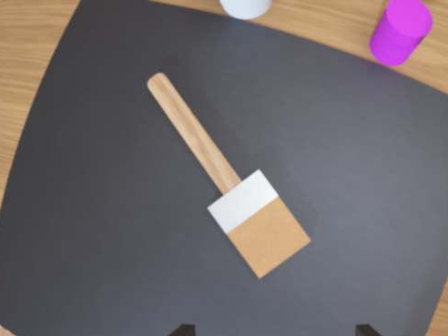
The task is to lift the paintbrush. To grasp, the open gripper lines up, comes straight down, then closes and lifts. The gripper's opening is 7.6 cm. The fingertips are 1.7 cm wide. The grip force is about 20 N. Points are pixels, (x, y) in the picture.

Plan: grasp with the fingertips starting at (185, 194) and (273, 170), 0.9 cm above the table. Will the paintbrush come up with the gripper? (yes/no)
yes
